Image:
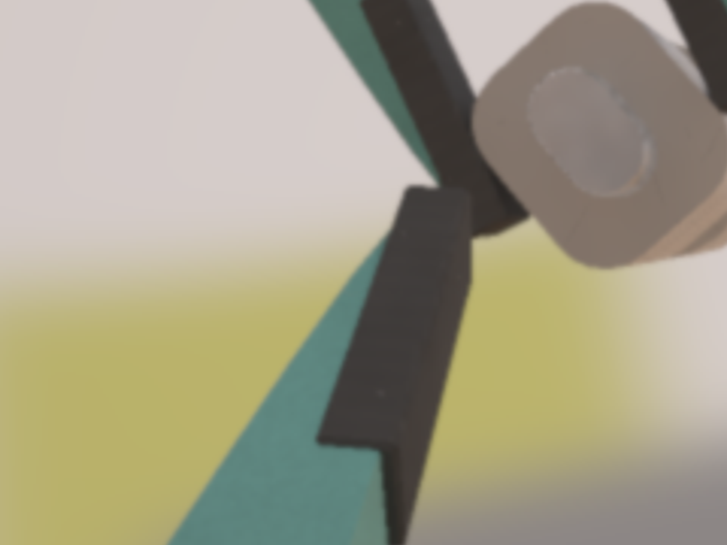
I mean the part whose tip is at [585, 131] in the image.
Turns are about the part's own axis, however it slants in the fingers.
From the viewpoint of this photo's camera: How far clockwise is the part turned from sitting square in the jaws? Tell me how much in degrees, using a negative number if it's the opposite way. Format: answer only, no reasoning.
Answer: -15
